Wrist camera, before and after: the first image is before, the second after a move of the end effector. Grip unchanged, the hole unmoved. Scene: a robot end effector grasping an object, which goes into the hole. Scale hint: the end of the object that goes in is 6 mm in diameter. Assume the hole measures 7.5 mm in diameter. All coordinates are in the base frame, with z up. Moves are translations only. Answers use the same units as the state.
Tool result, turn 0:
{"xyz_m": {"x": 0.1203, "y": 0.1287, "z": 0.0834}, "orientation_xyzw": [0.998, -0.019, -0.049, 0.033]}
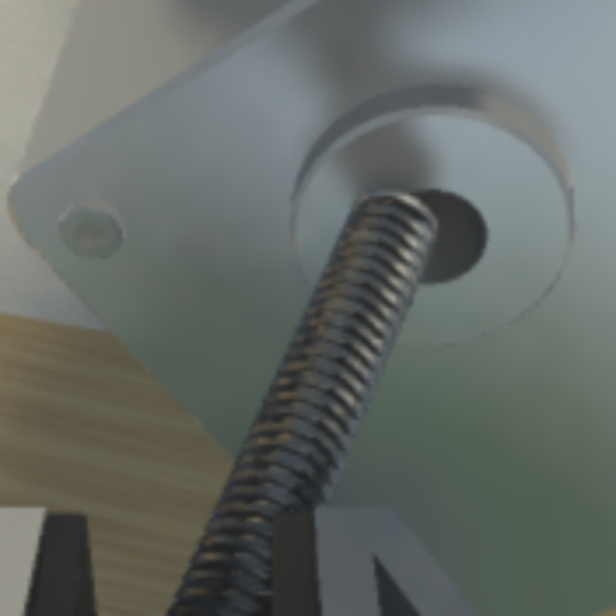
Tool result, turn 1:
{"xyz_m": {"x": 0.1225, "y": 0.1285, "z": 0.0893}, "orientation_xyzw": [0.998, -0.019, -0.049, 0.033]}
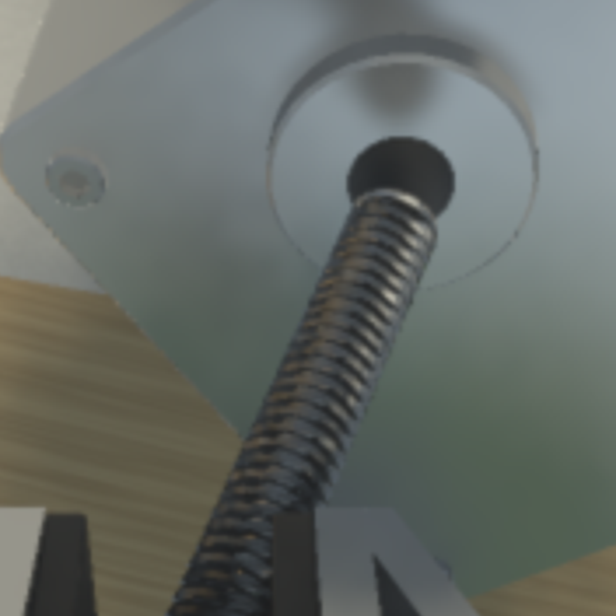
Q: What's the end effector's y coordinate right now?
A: 0.1285 m
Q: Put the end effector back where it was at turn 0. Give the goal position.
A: {"x": 0.1203, "y": 0.1287, "z": 0.0834}
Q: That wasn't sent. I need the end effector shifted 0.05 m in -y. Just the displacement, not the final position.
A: {"x": 0.0000, "y": -0.0500, "z": 0.0000}
